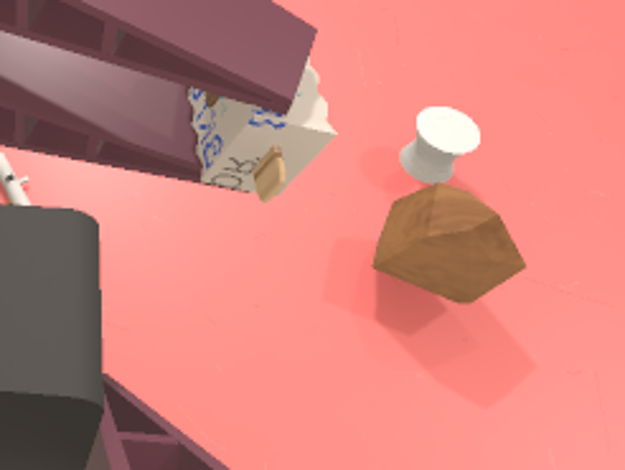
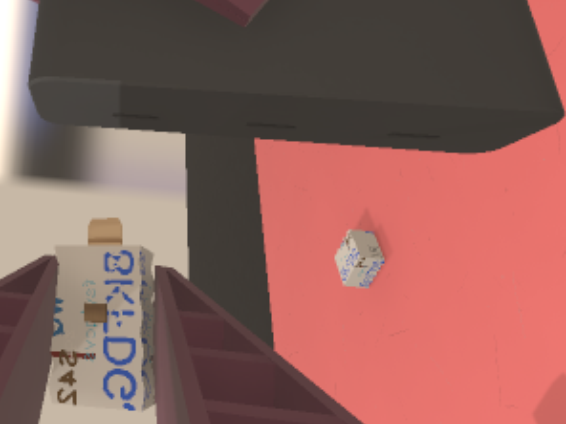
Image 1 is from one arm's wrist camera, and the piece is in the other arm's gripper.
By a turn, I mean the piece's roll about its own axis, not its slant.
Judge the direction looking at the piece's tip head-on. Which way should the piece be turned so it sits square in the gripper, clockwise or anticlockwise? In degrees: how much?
14 degrees anticlockwise
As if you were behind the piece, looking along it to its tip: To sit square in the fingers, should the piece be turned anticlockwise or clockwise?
clockwise
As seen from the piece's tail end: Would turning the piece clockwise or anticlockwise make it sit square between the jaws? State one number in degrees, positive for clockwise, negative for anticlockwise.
14
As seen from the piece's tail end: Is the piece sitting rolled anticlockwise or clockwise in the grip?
anticlockwise
